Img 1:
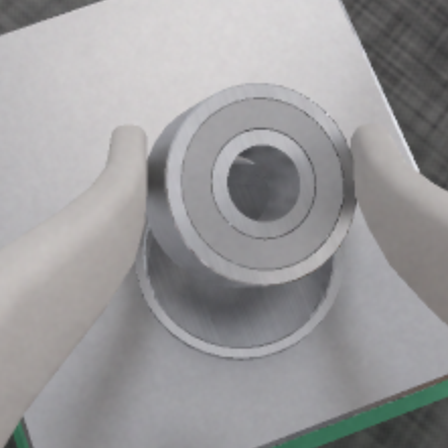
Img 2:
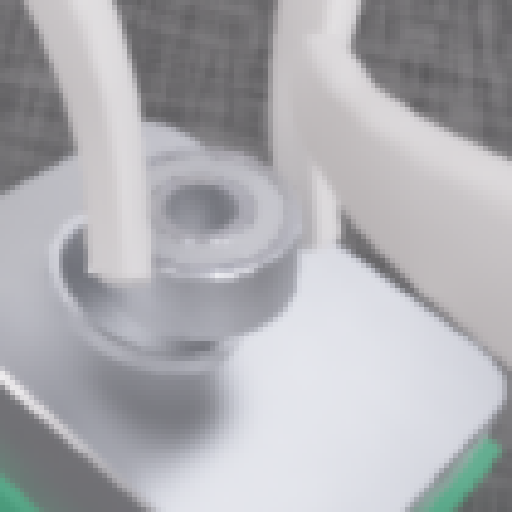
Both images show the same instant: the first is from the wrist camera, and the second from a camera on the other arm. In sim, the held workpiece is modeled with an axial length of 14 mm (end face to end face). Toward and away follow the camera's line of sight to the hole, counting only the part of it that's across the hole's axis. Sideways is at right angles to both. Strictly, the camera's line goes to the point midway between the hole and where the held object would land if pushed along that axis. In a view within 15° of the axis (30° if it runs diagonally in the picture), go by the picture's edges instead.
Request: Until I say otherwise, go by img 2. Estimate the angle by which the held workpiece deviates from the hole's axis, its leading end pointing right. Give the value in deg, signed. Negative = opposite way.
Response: 18
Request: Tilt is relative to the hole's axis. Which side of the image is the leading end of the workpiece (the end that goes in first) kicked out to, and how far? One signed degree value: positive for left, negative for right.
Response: -18°
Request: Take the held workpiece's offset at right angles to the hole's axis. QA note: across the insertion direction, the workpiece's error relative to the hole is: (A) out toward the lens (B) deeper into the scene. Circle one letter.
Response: A
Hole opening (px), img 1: (239, 252)
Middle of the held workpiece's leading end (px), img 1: (234, 191)
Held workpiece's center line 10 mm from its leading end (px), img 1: (255, 185)
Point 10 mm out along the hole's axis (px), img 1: (242, 239)
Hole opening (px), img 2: (151, 280)
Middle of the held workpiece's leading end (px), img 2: (200, 272)
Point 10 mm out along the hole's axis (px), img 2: (169, 239)
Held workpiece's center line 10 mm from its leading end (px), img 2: (201, 227)
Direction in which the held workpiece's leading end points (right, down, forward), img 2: [0.08, 0.80, 0.59]
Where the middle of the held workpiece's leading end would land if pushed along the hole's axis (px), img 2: (181, 313)
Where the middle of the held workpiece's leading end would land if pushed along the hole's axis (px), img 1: (232, 206)
